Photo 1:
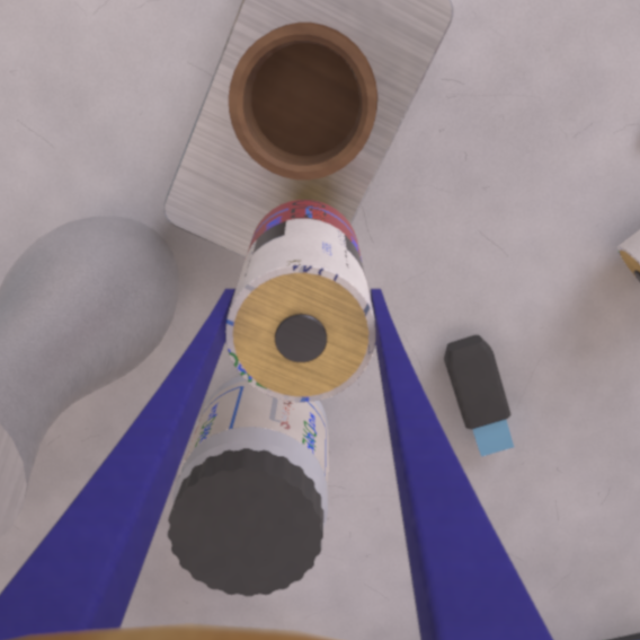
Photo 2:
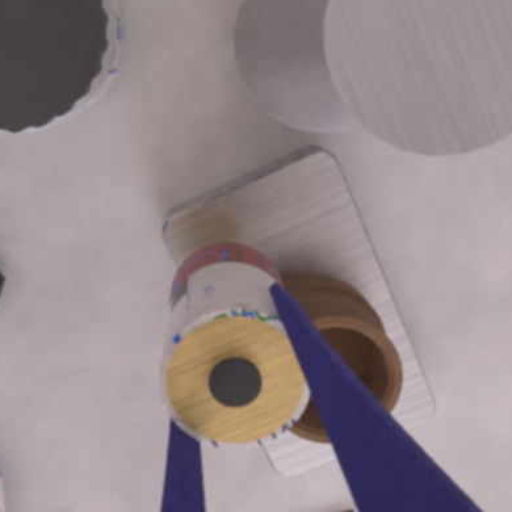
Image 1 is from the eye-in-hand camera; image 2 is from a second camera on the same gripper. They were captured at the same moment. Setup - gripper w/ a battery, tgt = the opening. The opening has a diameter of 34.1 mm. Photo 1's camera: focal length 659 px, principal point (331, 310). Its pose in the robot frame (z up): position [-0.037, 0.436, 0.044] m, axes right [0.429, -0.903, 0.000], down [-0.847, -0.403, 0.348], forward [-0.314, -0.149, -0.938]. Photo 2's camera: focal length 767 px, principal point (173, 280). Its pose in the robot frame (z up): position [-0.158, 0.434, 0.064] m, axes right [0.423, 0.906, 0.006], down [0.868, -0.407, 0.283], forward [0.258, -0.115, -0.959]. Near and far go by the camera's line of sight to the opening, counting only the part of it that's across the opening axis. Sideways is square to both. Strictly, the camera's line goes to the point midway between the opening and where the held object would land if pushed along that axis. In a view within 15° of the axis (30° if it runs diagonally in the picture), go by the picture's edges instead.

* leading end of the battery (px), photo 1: (304, 252)
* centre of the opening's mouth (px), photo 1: (302, 105)
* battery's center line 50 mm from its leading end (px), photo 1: (301, 317)
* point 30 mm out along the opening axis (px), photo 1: (297, 112)
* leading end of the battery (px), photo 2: (226, 296)
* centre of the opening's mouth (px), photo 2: (333, 381)
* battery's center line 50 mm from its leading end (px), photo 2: (233, 362)
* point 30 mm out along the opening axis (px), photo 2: (357, 427)
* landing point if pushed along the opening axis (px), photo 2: (226, 296)
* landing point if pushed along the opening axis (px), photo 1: (304, 252)
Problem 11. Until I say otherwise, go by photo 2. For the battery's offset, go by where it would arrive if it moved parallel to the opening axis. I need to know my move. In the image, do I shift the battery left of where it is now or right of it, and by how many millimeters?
Right of it, 20.2 mm
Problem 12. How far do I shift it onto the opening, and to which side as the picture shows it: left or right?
20.2 mm to the right
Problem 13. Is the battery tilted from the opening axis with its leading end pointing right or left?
right
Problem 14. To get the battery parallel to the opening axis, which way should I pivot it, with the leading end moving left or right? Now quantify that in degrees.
left, 2 degrees
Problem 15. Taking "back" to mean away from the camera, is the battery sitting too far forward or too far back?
too far forward
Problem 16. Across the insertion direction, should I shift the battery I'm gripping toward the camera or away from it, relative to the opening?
I should shift it away from the camera.
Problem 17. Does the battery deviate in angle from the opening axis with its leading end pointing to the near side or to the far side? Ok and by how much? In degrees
far side, 1 degree
